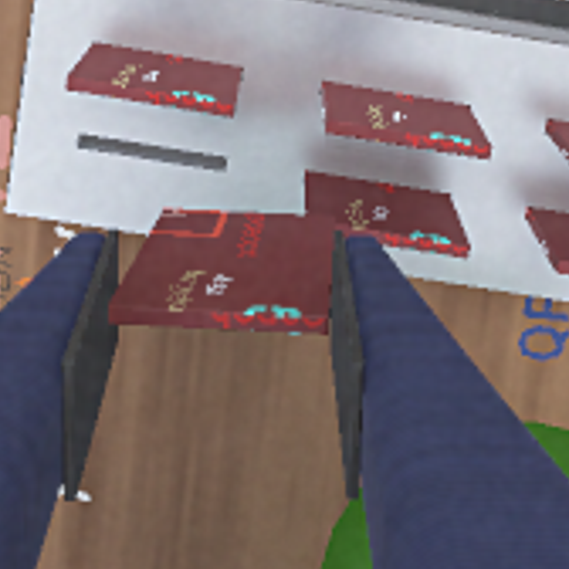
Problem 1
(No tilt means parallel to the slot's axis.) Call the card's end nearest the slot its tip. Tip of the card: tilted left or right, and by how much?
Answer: Right by 5°
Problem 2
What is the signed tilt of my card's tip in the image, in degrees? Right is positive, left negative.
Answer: 5°
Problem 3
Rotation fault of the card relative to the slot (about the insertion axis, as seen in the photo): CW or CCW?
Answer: CCW
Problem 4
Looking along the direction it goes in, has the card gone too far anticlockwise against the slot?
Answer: Yes
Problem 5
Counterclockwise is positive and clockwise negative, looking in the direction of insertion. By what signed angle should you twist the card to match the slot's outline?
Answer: -9°
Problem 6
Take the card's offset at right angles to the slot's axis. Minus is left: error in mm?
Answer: 16.5 mm
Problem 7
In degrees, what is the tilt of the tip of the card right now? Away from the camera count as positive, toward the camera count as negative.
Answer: +3°
